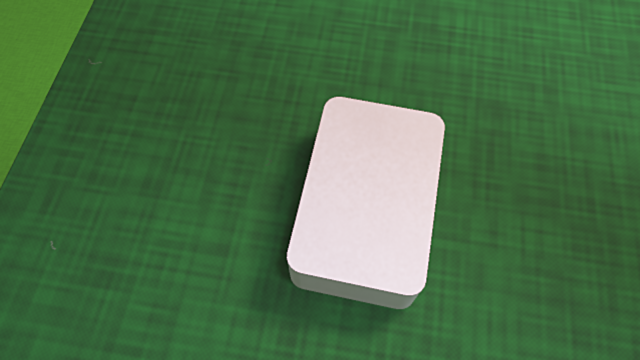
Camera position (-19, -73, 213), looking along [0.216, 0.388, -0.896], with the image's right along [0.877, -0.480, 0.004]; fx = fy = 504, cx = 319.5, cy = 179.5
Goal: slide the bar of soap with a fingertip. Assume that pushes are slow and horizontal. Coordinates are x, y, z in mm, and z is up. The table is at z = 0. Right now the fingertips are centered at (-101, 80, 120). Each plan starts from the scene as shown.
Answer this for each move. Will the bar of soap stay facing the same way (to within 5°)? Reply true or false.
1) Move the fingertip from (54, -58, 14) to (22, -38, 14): false
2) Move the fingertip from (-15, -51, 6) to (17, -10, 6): false
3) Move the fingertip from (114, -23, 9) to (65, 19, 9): false
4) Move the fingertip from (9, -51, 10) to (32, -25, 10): true
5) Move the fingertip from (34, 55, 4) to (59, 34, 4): false
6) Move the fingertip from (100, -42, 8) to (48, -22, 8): false
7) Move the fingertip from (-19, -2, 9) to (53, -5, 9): false
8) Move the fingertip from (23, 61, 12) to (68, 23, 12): false
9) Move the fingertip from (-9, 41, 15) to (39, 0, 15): true
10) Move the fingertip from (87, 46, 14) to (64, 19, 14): true
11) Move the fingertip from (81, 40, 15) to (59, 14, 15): true
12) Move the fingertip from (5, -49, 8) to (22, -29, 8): true
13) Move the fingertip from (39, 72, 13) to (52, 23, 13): false
